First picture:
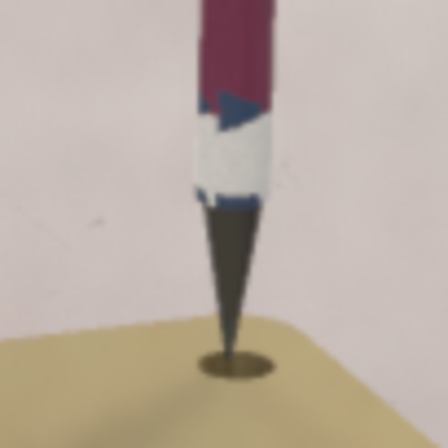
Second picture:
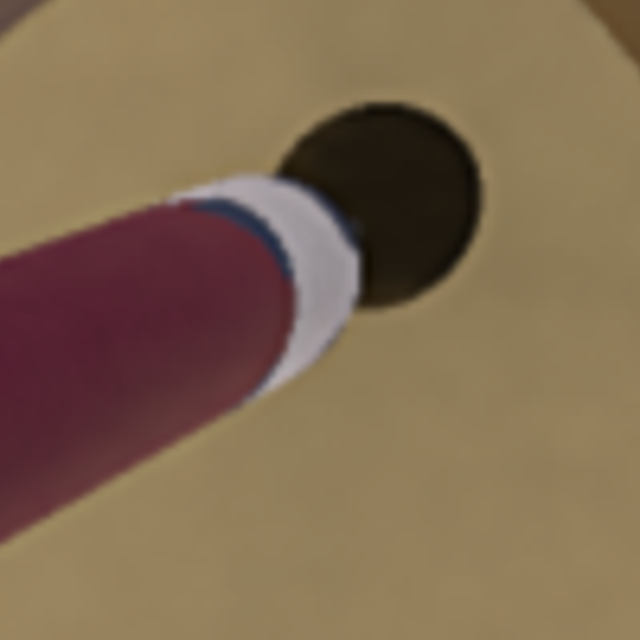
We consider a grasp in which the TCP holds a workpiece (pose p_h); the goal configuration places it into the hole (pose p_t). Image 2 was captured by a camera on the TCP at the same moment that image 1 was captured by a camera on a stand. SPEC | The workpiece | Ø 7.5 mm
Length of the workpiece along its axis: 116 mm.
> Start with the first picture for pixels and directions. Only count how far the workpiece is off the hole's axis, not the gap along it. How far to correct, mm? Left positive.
-0.8 mm
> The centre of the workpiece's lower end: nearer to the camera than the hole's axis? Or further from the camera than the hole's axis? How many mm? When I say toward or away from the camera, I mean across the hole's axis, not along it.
nearer, 0.8 mm
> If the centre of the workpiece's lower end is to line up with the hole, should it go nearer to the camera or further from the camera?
further
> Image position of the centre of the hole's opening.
(235, 365)
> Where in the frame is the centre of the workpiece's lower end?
(228, 357)
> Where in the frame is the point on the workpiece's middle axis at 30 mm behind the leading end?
(236, 70)
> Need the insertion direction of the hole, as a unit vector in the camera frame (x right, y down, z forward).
[-0.03, 0.87, 0.50]
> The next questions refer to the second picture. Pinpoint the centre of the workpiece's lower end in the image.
(353, 233)
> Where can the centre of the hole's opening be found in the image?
(375, 206)
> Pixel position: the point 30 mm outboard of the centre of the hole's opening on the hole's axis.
(173, 294)
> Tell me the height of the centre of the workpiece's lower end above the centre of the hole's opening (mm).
1.1 mm
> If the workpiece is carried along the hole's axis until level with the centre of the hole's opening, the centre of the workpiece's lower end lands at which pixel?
(359, 230)
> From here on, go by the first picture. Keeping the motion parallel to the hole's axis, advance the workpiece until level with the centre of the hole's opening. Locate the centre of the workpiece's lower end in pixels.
(228, 367)
